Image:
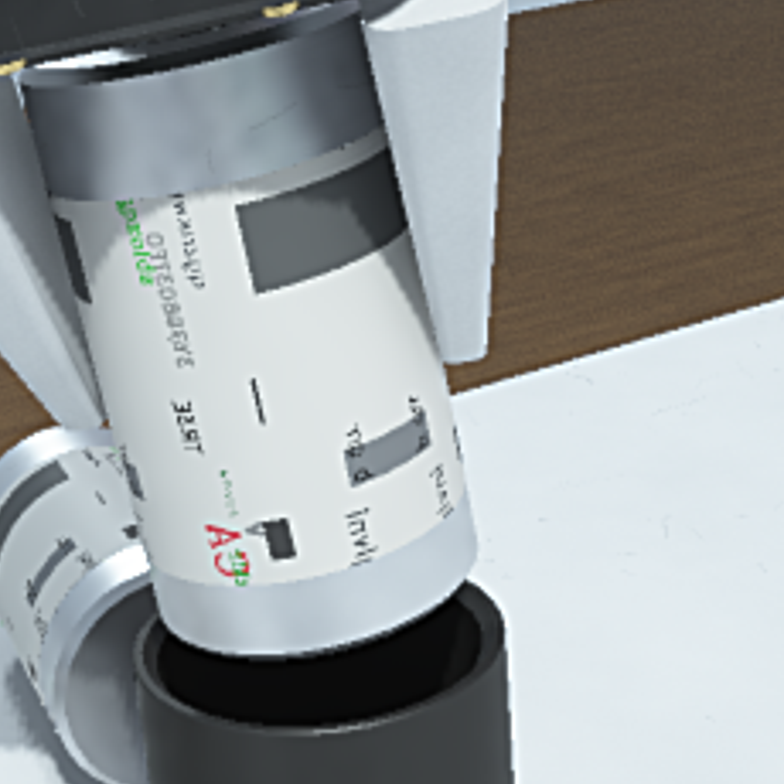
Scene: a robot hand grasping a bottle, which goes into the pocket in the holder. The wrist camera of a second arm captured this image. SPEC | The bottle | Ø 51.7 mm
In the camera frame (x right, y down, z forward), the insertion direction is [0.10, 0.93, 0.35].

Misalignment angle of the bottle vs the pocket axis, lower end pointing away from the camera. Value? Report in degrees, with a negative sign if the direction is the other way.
-0.2
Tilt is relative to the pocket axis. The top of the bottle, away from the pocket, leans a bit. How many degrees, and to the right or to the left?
6.8° to the left
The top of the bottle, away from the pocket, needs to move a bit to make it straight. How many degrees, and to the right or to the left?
6.8° to the right
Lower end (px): (320, 581)
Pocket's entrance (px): (317, 633)
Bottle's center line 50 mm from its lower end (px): (252, 287)
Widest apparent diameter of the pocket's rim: 327 px
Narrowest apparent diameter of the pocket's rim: 156 px
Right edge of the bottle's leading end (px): (466, 551)
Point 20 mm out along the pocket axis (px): (306, 520)
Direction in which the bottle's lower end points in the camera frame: [0.22, 0.92, 0.34]
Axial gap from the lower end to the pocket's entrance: 9 mm
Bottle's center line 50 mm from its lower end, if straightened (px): (291, 281)
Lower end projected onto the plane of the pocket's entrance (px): (325, 634)
